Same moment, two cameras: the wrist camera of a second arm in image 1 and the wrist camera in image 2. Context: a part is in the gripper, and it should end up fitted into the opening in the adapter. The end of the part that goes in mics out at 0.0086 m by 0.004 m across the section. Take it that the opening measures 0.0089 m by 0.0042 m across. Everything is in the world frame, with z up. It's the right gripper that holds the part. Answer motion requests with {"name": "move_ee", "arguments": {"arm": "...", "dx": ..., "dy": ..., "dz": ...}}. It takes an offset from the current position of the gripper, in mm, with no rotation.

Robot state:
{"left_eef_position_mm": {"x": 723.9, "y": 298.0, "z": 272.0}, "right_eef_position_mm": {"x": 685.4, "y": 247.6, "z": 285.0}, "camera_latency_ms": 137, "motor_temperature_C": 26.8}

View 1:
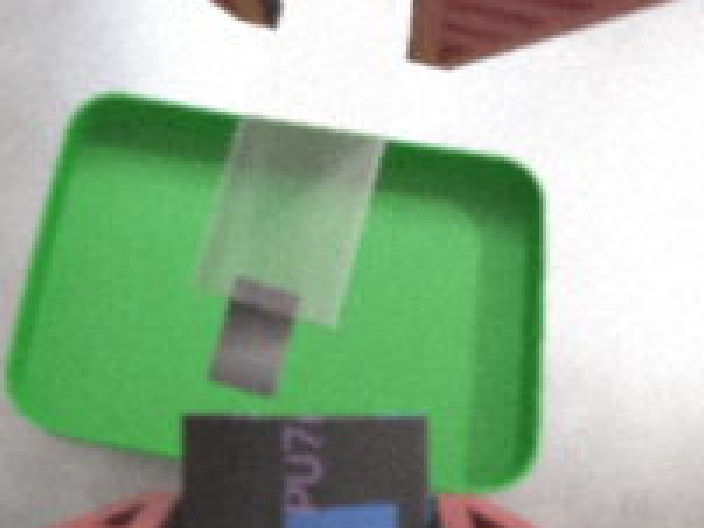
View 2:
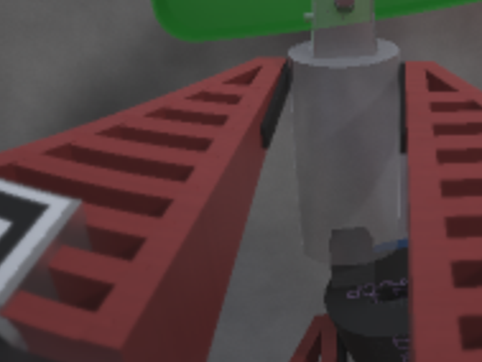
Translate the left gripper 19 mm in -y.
{"name": "move_ee", "arguments": {"arm": "left", "dx": 0.0, "dy": -19.0, "dz": 0.0}}
